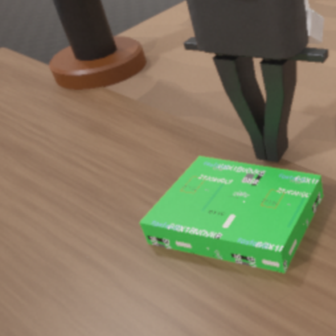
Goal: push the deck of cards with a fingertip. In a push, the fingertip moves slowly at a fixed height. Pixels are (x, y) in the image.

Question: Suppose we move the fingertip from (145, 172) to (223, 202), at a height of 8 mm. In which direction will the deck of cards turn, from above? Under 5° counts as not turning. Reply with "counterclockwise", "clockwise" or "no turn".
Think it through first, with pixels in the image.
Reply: In the image, it goes mostly right.
The center of mass is at (237, 208).
The push's line passes through the center of mass.
Pushing right, through the center of mass, slides it with almost no turn.
Answer: no turn
